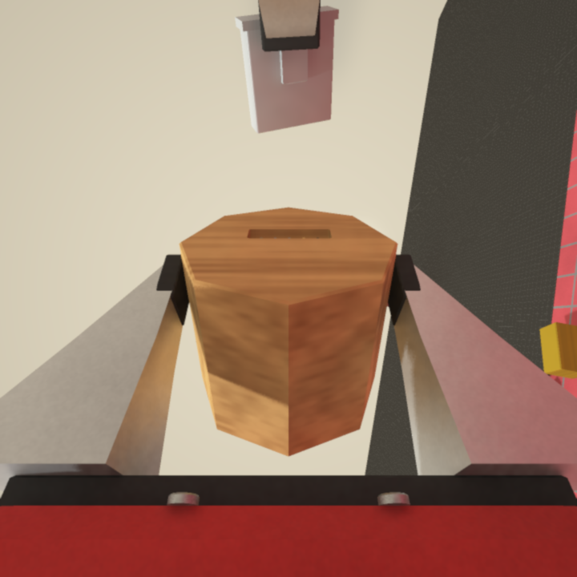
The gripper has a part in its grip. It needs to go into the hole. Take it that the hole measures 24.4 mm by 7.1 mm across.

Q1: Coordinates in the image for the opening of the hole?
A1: (289, 233)
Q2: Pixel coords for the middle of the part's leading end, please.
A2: (291, 123)
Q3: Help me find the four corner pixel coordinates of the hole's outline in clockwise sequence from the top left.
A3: (249, 229), (329, 229), (332, 238), (246, 238)
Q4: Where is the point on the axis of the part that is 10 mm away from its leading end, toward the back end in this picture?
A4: (290, 87)
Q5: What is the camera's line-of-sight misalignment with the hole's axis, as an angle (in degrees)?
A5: 68
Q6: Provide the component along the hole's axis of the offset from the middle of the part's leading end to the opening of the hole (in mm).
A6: 27.1
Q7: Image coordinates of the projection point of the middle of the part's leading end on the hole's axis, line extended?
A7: (289, 133)
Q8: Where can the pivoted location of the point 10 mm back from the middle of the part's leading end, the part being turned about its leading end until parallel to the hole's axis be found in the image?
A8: (291, 85)
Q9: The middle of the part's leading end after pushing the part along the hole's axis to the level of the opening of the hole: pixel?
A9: (291, 208)
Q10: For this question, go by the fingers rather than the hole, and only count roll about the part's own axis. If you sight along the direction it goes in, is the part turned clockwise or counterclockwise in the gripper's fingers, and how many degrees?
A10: Counterclockwise, 20 degrees
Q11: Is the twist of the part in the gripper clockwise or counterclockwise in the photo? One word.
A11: counterclockwise
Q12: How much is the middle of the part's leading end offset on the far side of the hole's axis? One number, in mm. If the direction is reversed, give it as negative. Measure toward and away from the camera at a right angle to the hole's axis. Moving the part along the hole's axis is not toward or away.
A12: 22.4
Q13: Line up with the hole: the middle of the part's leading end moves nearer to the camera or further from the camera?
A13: Nearer
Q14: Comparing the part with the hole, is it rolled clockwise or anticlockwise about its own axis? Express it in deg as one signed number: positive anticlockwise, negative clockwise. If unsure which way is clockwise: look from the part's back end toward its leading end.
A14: 19
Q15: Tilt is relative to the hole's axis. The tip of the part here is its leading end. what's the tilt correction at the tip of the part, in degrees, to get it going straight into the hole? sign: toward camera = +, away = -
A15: +14°
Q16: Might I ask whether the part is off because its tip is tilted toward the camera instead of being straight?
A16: No
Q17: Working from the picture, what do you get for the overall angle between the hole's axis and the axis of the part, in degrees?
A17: 15
